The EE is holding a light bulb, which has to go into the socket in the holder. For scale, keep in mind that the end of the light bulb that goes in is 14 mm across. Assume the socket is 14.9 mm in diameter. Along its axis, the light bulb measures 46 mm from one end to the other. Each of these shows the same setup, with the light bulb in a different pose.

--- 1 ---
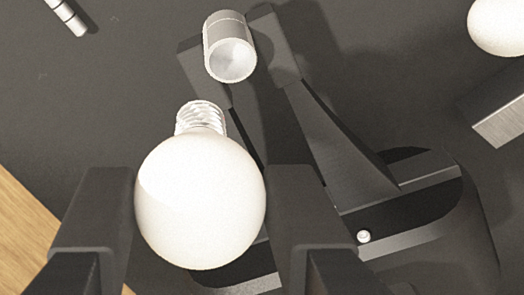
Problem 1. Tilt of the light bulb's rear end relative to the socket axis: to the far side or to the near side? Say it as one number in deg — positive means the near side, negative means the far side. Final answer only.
5

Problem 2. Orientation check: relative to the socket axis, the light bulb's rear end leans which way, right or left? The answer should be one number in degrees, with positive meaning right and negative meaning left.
-2

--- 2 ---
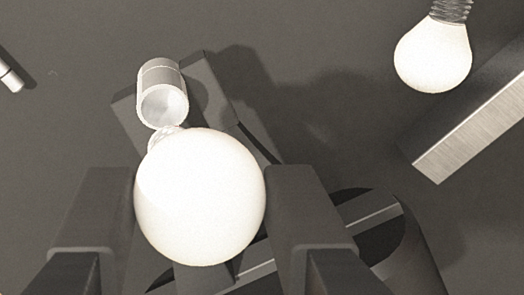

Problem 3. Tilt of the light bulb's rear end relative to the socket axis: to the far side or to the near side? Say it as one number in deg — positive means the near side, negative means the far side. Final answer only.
13

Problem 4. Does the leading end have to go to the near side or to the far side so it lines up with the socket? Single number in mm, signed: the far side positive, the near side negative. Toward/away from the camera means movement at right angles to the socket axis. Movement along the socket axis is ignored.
1

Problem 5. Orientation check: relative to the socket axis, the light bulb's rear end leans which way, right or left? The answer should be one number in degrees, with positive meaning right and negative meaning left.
10

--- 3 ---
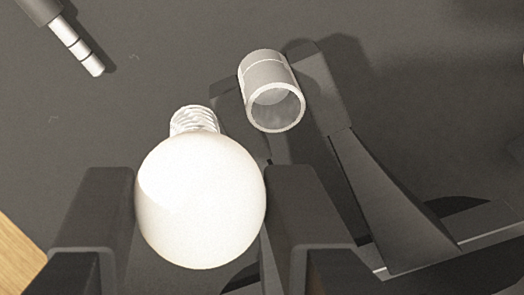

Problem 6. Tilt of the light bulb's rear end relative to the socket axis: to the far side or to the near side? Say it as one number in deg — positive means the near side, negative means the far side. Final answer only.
4

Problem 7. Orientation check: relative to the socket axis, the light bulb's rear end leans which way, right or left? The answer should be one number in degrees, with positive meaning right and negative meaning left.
2
